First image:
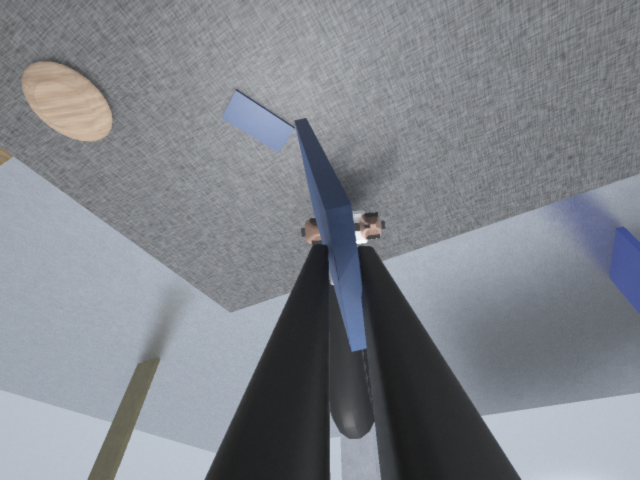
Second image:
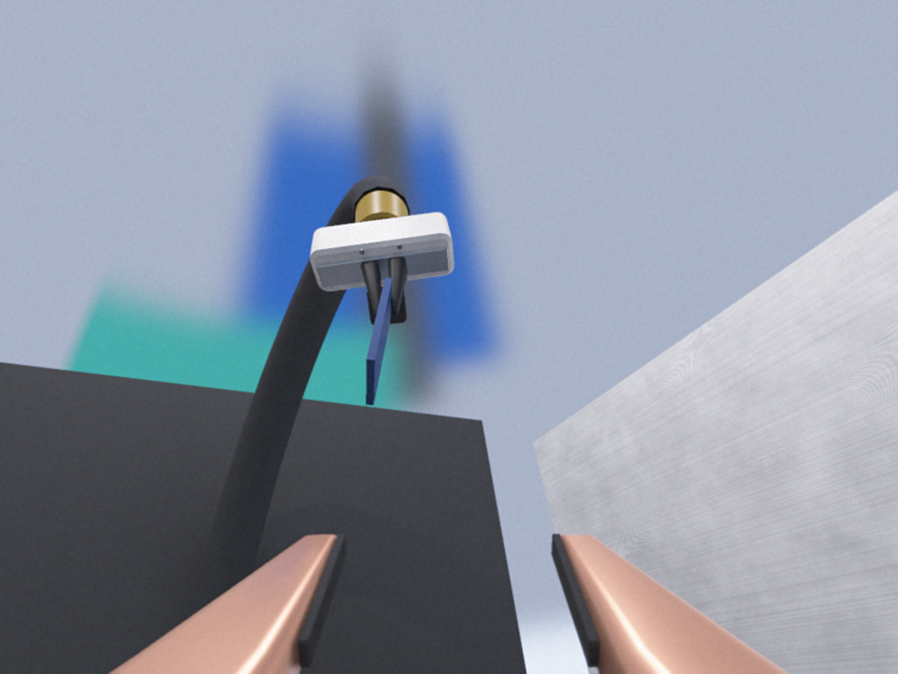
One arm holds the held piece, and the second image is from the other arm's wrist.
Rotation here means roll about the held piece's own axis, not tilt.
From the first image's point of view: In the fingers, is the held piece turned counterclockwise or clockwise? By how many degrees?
counterclockwise, 12°
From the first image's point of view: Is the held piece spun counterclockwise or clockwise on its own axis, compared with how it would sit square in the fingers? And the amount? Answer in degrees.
counterclockwise, 12°
